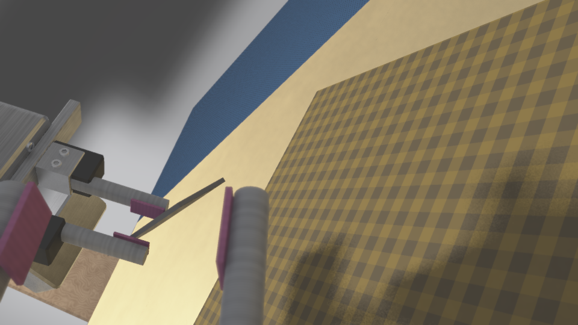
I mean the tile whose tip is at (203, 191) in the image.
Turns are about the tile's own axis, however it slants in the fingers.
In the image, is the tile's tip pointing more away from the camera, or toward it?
Toward
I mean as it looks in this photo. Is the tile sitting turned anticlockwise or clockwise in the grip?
Clockwise
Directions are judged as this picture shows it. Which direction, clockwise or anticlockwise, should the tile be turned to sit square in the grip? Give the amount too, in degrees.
31° anticlockwise
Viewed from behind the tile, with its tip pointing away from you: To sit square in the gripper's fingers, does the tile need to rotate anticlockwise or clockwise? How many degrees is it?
31° clockwise
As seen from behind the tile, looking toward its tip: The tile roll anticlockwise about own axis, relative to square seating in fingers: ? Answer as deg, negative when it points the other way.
31
